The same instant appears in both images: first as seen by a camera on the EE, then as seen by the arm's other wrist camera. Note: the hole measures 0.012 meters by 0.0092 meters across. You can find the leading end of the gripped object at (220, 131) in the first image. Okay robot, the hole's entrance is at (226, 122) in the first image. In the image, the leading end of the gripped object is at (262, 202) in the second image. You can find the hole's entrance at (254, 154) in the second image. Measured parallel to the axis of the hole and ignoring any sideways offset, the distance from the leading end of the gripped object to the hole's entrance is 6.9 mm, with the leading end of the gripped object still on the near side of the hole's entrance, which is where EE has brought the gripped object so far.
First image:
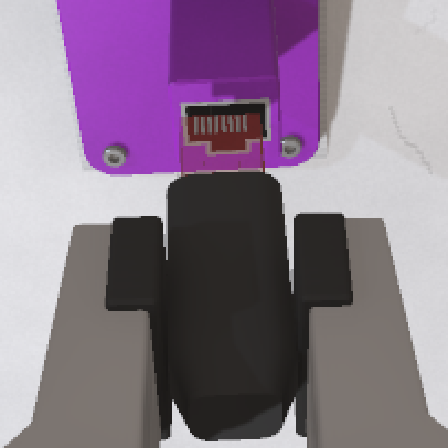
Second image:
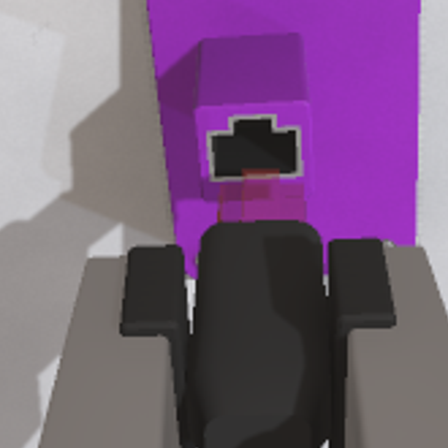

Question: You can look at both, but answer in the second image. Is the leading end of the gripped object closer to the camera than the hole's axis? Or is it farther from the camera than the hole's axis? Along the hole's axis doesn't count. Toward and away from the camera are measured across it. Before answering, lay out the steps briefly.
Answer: The second image: tip at (262, 202), hole at (254, 154)
The first image: tip at (220, 131), hole at (226, 122)
Let g be the gap along the axis, d the offset away from the second image's camera, and s the offset to the right in the second image
s ≈ 0.9 mm
In the second image it looks 6.9 mm out along the axis: 0.49 g + 0.87 d - 0.01 s = 6.9
In the first image it looks 1.3 mm out along the axis: 0.64 g - 0.77 d = 1.3
Solving: g = 6.9 mm, d = 4.1 mm
=> Farther
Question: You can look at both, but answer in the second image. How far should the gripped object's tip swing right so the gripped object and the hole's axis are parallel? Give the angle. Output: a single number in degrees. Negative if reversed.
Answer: -1
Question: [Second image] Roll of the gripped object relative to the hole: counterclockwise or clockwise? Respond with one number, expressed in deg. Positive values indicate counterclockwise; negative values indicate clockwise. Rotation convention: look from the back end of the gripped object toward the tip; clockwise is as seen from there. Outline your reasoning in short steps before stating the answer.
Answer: Across its tip, its midline runs from (221, 203) to (304, 202)
Matched to the hole, that would run from (221, 204) to (304, 201)
So it's rolled about 2° clockwise
=> -2
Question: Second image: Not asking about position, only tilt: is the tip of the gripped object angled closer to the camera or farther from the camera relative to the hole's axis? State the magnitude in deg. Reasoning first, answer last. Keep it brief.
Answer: If it were straight, the gripped object would be seen about 32° from end-on
It's seen about 30° from end-on
Its back end leans 32 - 30 = 2° closer to the camera, so its tip points farther from the camera
=> 2° farther
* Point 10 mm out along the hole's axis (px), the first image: (227, 166)
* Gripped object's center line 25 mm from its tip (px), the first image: (227, 257)
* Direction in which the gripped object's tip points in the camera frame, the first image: [-0.05, -0.73, 0.68]
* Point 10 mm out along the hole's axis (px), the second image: (255, 190)
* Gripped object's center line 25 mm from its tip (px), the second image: (260, 305)
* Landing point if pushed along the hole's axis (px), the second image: (261, 177)
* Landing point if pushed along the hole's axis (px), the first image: (219, 101)
